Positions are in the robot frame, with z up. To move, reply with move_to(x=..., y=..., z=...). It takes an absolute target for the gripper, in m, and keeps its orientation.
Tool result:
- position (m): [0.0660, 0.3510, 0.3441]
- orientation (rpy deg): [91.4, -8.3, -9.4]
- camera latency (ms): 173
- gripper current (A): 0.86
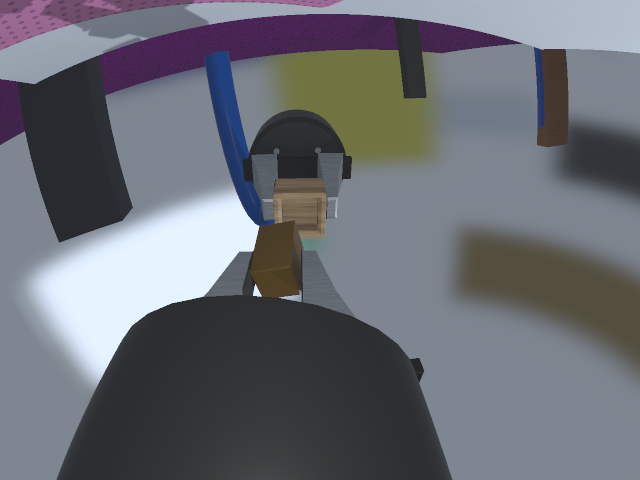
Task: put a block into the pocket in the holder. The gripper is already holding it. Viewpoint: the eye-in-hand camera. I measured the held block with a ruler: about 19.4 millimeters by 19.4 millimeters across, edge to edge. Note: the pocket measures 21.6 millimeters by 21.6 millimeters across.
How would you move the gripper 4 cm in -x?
move_to(x=0.0260, y=0.3510, z=0.3441)
